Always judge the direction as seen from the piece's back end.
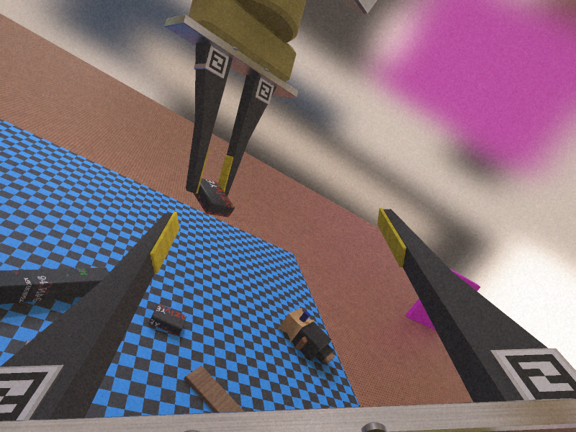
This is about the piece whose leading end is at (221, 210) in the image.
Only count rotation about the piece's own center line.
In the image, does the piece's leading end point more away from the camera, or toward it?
Toward

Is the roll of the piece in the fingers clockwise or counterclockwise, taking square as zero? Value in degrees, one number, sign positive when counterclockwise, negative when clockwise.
-0.5
